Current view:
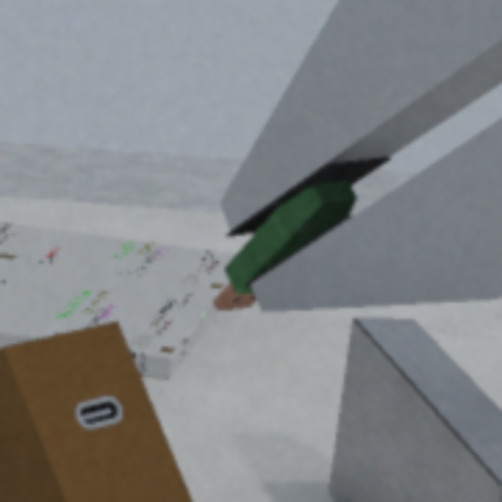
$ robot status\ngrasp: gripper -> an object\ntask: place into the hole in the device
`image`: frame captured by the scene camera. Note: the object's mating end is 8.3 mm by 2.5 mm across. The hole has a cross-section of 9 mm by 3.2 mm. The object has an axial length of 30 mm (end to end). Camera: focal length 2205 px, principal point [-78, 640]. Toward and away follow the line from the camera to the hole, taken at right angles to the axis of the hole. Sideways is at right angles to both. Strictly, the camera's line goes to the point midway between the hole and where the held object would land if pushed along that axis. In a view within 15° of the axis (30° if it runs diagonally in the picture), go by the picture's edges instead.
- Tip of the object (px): [232, 303]
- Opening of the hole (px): [99, 412]
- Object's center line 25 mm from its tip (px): [317, 211]
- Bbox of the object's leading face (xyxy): [212, 296, 252, 311]
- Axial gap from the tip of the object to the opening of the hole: 40.1 mm
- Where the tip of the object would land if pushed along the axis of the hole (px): [87, 397]

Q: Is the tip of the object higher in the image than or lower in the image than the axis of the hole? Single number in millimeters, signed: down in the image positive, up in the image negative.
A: -3.3

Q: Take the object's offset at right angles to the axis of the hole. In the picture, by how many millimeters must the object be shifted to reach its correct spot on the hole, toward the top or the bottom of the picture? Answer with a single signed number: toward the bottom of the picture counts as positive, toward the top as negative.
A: +3.3 mm

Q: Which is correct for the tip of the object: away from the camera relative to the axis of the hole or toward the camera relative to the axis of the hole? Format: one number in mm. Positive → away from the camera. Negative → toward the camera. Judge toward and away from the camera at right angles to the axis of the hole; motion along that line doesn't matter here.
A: -0.4
